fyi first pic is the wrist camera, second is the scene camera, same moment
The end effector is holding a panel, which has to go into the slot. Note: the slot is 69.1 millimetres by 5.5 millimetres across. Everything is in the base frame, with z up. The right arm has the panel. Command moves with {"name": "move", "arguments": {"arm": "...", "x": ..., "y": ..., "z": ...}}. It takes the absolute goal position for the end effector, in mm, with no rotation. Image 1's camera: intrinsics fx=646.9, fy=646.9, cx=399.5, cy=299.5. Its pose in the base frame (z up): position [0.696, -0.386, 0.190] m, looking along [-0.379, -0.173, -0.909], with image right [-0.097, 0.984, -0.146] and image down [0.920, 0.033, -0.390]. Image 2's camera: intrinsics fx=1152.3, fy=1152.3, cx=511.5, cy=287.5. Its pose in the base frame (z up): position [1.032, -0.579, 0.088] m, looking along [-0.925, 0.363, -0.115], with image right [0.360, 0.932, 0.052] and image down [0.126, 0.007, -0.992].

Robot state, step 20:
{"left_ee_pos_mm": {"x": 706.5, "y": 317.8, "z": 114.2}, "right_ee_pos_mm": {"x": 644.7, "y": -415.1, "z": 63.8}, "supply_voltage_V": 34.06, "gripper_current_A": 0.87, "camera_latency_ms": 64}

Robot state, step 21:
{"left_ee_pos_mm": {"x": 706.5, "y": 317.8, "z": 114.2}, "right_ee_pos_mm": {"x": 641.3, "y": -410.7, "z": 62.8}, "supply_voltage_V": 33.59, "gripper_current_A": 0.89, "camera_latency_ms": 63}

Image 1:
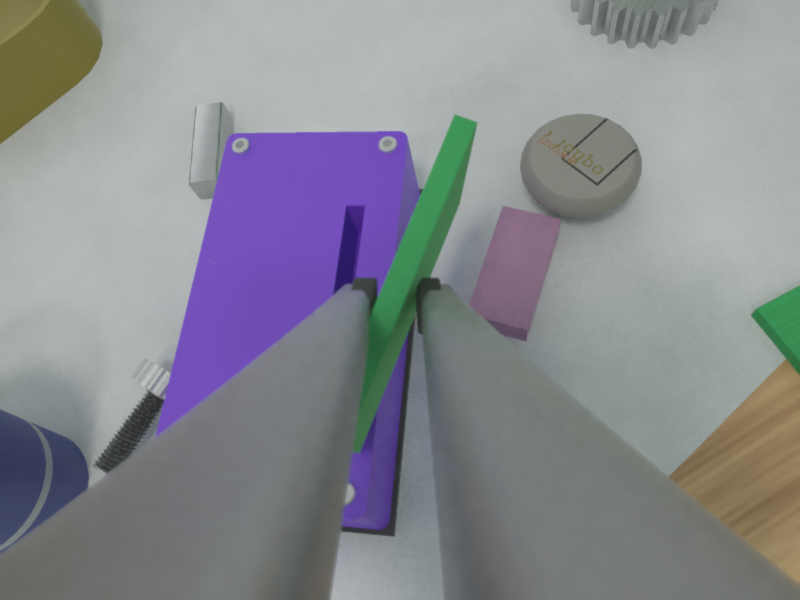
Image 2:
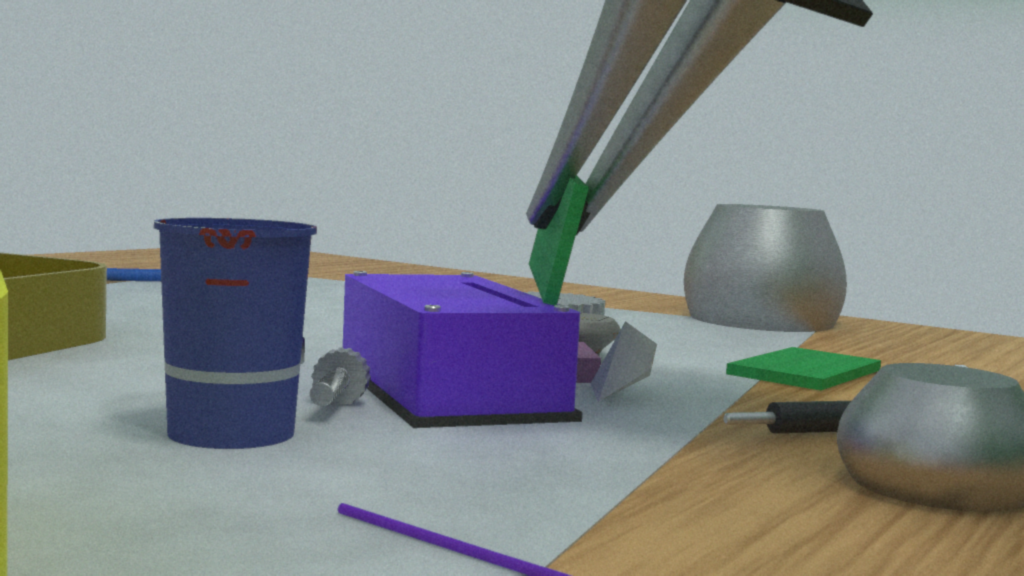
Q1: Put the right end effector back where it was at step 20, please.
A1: {"name": "move", "arguments": {"arm": "right", "x": 644.7, "y": -415.1, "z": 63.8}}
